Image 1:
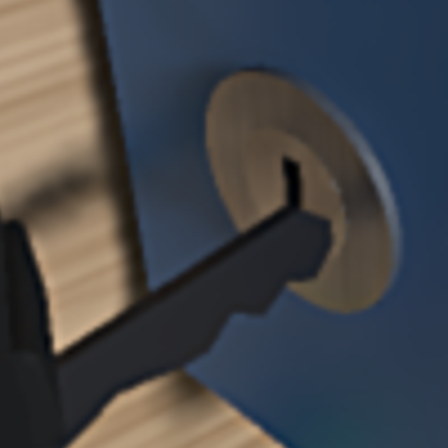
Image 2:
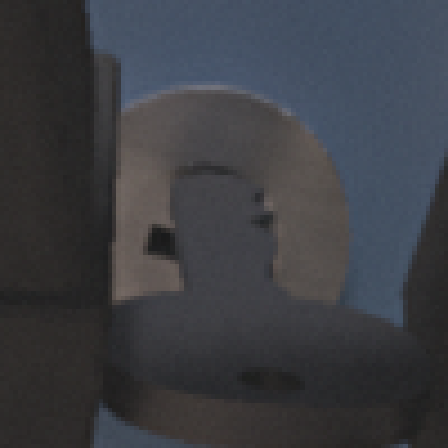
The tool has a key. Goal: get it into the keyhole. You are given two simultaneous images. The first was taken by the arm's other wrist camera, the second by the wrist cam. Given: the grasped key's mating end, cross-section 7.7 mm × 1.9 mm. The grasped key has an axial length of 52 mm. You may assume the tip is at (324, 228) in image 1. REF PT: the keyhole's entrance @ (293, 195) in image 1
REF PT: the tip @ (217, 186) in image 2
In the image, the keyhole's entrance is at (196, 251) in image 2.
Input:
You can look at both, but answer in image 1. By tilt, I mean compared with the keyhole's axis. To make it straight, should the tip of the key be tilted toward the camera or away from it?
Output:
The tip should be tilted 2° toward the camera.
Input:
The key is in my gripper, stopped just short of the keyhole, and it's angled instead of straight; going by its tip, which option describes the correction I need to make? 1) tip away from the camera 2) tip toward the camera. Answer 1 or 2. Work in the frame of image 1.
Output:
2
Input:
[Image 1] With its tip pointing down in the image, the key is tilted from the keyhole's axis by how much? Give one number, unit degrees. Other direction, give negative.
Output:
-1
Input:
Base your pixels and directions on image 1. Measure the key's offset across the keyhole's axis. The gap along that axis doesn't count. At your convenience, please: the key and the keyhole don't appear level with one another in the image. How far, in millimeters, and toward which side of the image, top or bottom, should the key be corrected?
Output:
Toward the top, 4 mm
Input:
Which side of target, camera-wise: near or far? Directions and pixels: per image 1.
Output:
Near.
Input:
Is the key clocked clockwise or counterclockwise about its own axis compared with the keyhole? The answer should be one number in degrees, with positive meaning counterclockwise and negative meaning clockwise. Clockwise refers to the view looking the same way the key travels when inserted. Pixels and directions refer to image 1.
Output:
10
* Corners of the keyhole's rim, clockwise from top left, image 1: (281, 153), (300, 163), (305, 235), (287, 224)
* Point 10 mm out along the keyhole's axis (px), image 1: (213, 245)
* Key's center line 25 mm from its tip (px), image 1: (109, 373)
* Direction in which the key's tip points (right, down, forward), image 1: [0.82, -0.48, 0.32]
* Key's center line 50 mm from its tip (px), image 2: (270, 415)
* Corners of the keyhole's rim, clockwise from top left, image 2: (151, 223), (250, 249), (240, 279), (142, 253)
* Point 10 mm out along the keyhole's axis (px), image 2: (203, 294)
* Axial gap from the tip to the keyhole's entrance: 2 mm
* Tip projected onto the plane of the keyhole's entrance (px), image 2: (216, 180)
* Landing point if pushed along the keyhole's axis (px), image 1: (337, 219)
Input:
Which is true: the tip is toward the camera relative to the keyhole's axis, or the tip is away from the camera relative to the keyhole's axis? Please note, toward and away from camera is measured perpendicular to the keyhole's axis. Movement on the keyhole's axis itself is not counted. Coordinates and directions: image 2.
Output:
Toward
